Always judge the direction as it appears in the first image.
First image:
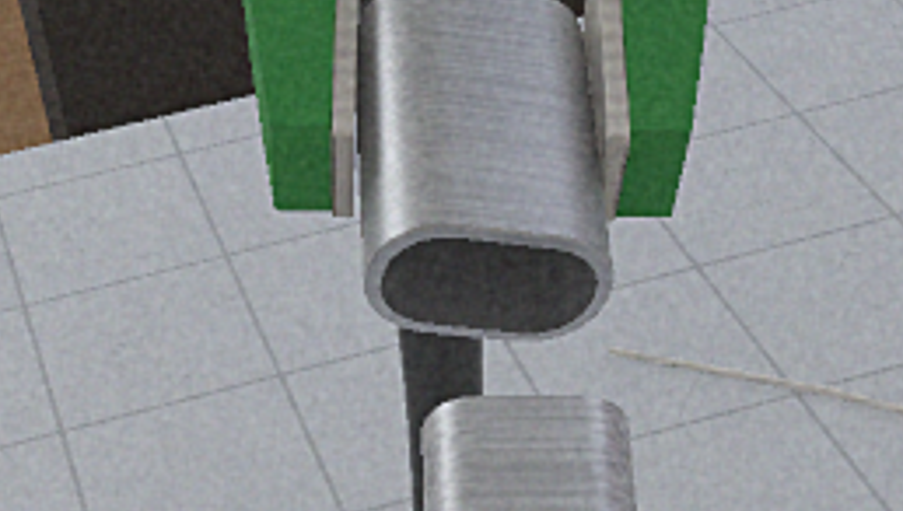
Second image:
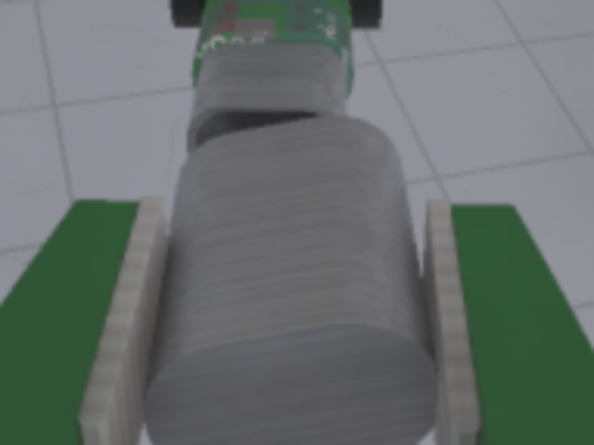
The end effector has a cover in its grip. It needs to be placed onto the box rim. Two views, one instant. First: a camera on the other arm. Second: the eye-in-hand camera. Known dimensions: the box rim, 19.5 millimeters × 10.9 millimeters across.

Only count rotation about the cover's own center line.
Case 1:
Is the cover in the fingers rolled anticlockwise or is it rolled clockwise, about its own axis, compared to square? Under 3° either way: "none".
clockwise

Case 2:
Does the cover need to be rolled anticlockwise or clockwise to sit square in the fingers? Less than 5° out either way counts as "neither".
anticlockwise
